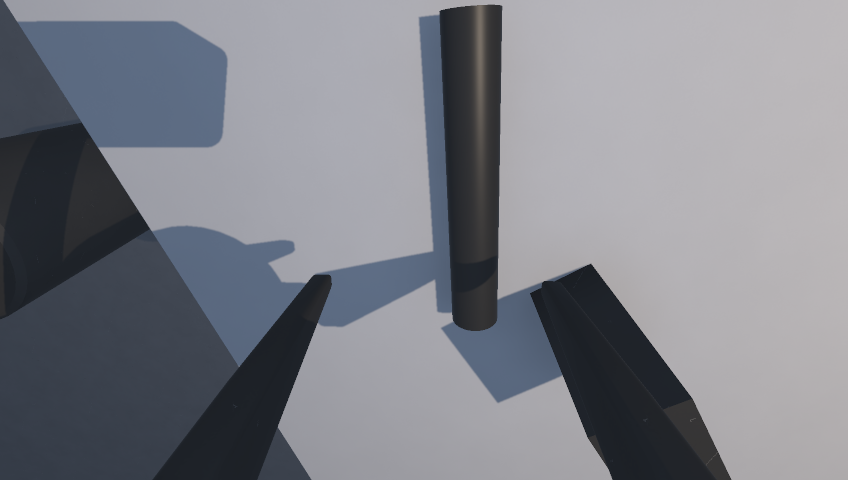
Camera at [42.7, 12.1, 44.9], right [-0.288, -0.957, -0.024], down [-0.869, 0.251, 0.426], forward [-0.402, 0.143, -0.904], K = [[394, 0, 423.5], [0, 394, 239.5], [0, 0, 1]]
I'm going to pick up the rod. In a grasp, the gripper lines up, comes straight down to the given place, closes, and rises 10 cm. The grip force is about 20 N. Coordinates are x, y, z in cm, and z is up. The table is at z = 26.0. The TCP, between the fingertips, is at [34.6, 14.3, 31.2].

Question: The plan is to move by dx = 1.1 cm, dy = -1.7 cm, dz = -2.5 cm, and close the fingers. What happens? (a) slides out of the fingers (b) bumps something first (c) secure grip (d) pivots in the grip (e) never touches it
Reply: e

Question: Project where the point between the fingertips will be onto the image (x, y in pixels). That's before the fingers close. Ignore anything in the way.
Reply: [465, 224]

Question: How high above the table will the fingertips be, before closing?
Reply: 2.8 cm

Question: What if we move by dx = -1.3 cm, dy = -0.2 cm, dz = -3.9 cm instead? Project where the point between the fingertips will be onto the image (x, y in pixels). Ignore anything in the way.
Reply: [447, 263]

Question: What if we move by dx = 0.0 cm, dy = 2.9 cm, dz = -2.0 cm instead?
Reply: [376, 275]
